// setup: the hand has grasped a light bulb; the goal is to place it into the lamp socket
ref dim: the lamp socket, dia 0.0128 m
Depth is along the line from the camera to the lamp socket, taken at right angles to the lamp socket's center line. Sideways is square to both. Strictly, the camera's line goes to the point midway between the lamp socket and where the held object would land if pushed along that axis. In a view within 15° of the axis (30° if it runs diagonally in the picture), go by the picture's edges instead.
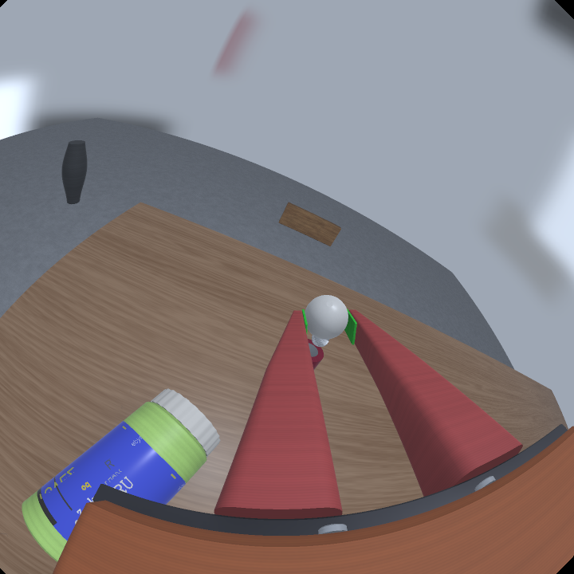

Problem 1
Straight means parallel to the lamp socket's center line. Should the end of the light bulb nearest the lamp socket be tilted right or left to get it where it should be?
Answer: left

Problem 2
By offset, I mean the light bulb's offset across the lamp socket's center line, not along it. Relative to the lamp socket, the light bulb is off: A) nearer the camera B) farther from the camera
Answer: A

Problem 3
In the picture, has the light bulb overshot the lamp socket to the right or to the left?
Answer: It has overshot to the right.

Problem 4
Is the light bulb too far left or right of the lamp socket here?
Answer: right

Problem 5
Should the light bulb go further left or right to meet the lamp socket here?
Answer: left

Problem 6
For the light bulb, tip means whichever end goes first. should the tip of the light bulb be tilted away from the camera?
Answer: no
